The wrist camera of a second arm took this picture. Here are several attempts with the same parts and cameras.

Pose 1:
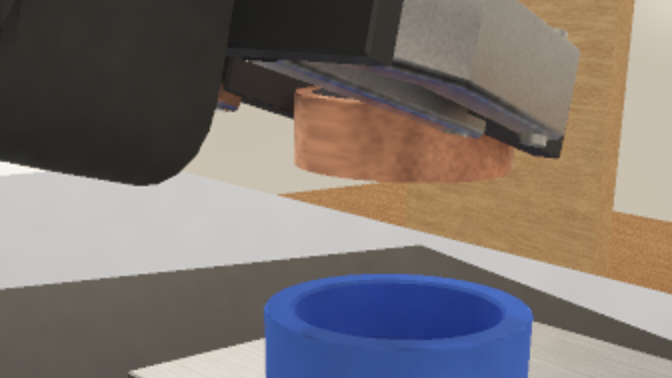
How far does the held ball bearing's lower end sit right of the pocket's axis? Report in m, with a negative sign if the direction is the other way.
0.0000
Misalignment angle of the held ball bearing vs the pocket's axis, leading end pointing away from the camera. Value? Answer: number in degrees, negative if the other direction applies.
0.0
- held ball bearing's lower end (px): (403, 165)
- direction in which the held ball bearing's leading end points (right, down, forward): [-0.03, 0.94, 0.34]
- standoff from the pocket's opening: 0.0311 m

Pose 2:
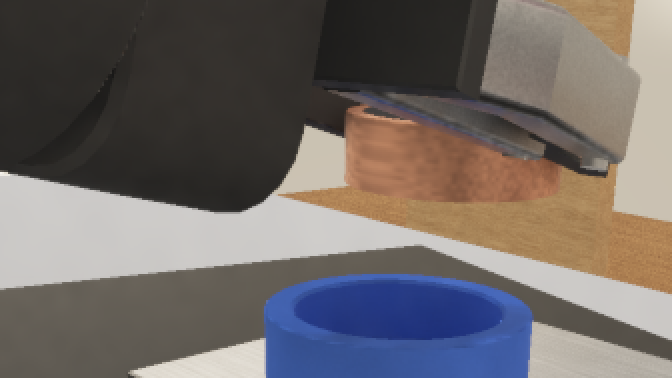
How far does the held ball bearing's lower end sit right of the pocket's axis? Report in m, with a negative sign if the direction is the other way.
+0.0105
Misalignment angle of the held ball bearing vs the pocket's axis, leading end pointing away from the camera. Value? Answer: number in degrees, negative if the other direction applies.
+0.1
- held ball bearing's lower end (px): (451, 182)
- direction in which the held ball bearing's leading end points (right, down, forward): [-0.03, 0.94, 0.35]
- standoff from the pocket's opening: 0.0274 m

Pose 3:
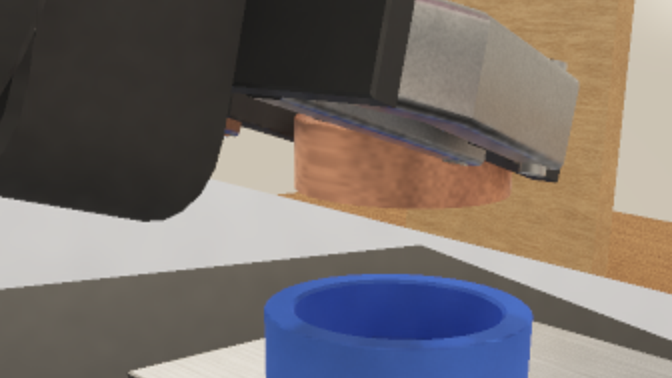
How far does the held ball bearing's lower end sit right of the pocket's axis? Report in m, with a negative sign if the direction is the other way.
0.0000
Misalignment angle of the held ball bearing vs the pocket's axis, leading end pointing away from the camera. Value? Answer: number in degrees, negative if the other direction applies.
0.0
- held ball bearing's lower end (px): (402, 188)
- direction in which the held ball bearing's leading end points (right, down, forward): [-0.03, 0.94, 0.34]
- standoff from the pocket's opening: 0.0262 m

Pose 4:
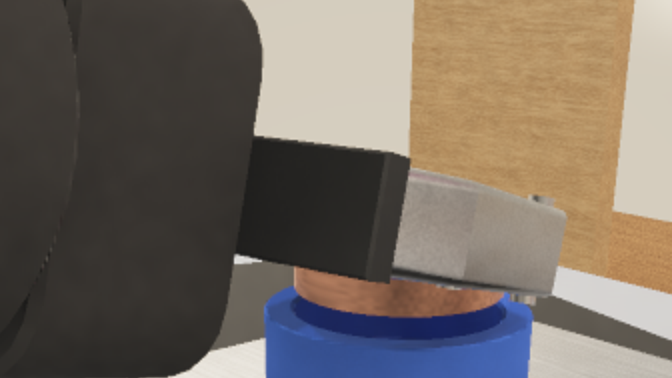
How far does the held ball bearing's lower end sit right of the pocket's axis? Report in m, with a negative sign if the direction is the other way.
0.0000
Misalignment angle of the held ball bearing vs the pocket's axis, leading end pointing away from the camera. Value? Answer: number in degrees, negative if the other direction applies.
0.0
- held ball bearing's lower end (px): (399, 286)
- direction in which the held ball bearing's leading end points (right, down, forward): [-0.03, 0.94, 0.34]
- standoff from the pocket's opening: 0.0045 m

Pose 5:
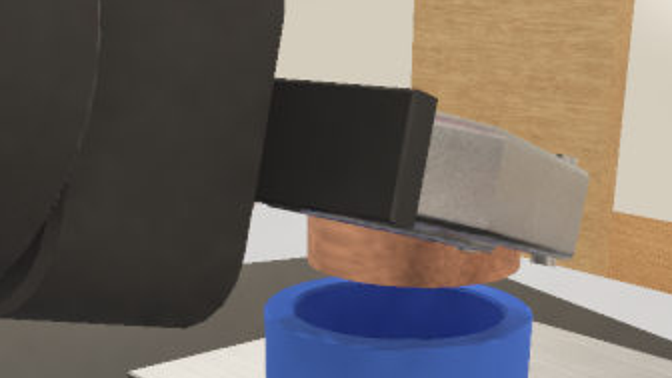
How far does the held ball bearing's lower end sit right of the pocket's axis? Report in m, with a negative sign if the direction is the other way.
+0.0029
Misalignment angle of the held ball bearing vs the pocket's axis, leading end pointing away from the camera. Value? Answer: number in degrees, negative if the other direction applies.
0.0
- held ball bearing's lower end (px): (413, 259)
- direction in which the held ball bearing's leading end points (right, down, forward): [-0.03, 0.94, 0.34]
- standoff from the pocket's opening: 0.0111 m

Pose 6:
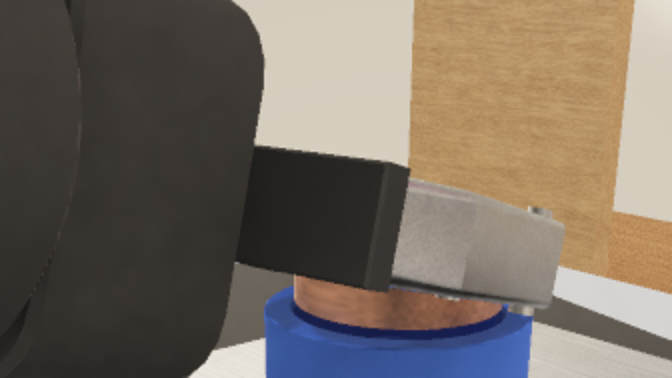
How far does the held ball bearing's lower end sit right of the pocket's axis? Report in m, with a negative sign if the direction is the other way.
0.0000
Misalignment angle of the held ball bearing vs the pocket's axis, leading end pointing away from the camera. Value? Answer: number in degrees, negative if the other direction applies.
0.0
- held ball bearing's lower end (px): (398, 298)
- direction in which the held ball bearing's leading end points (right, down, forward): [-0.03, 0.94, 0.34]
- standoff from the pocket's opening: 0.0018 m

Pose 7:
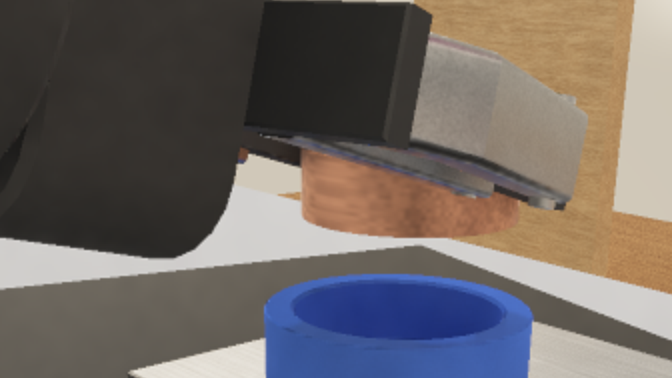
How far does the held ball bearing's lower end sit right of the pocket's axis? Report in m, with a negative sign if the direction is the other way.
+0.0017
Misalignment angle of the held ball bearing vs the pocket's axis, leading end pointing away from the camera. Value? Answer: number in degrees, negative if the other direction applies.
-0.4
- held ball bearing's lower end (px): (409, 215)
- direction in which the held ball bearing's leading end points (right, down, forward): [-0.02, 0.94, 0.34]
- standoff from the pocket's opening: 0.0207 m
